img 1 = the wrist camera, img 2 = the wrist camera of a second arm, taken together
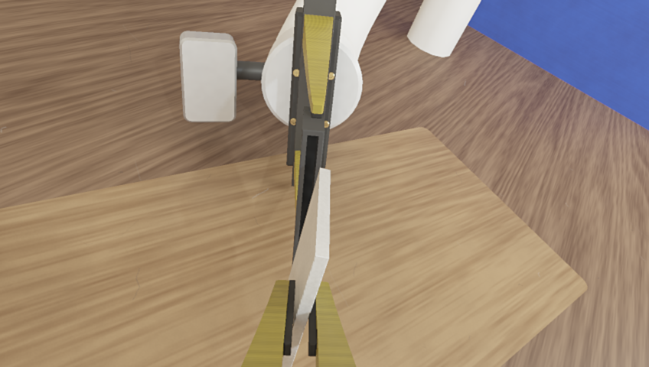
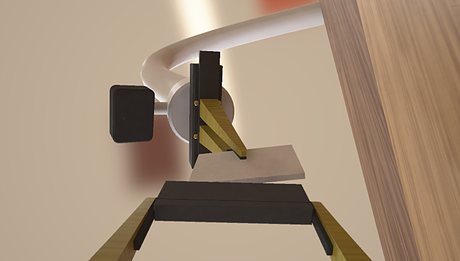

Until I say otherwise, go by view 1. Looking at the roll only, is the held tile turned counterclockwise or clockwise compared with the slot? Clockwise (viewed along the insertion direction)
Clockwise

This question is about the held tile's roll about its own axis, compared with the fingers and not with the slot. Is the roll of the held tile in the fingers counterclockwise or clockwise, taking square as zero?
Clockwise

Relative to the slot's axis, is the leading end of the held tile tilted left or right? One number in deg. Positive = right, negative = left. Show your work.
Leading end at (305, 237)
30 mm back along its center line: (299, 295)
If it were straight, that would be at (303, 294)
The difference has a component of 3.2 px left
At about 3.03 px/mm, that's 3.2 / 3.03 = 1.1 mm
Its rear end leans asin(1.1 / 30) = 2° that way, so its leading end points right
Final answer: 2

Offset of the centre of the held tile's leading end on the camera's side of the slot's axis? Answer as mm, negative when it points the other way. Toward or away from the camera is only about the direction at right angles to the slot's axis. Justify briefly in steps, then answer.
View 1: leading end at (305, 237), slot at (306, 208)
View 2: leading end at (245, 181), slot at (233, 189)
Let g be the gap along the axis, d the offset away from view 1's camera, and s the offset to the right in view 1
s ≈ -0.1 mm
In view 1 it looks 11.1 mm out along the axis: 0.57 g + 0.82 d = 11.1
In view 2 it looks 6.6 mm across the axis (right is positive): 1.0 d - 0.07 s = 6.6
Solving: g = 10.0 mm, d = 6.6 mm
Final answer: -6.6

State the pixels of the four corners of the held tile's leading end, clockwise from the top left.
(320, 167), (330, 169), (293, 293), (284, 292)

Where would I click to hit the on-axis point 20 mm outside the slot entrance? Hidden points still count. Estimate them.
(305, 240)

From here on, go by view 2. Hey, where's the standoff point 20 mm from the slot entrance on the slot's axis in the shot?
(233, 173)

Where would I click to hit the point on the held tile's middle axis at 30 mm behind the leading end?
(245, 160)

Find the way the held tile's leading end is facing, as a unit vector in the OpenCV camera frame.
[-0.04, 0.29, -0.96]

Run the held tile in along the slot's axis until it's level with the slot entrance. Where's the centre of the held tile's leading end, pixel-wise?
(246, 190)

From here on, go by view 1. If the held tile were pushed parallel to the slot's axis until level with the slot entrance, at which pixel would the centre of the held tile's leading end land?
(305, 222)

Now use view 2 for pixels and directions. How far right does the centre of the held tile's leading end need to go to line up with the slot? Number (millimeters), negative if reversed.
-6.6

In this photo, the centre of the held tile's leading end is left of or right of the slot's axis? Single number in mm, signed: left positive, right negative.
-6.6
